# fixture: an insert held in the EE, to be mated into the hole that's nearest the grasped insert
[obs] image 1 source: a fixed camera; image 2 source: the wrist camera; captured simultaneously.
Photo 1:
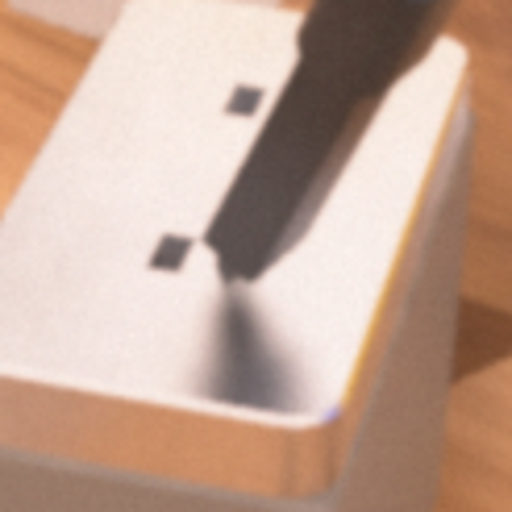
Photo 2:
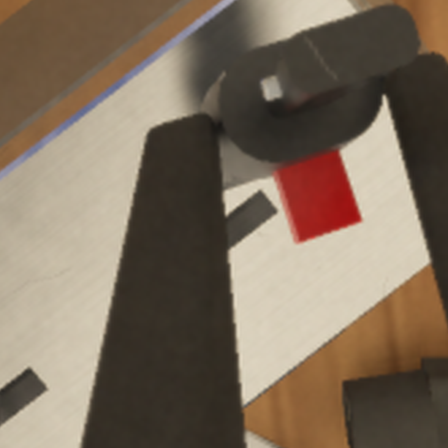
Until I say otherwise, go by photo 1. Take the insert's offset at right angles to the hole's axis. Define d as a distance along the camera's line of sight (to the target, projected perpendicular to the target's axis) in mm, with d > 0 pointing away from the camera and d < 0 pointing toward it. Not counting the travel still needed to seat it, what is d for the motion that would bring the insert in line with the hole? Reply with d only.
4.7
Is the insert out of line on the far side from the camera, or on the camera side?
On the camera side, 4.7 mm.
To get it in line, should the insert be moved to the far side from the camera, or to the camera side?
To the far side from the camera, 4.7 mm.
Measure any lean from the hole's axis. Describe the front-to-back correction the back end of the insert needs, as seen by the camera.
Leaning away from the camera
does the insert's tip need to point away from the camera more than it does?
no
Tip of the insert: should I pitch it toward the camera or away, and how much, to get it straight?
Toward, 22.5°
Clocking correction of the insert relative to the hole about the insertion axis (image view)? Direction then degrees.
CCW 22.0 deg
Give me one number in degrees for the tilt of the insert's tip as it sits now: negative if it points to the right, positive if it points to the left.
+15.5°
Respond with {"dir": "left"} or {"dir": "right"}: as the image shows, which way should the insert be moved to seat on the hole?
{"dir": "left"}
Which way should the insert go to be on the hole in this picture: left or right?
left
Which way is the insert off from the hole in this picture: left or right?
right
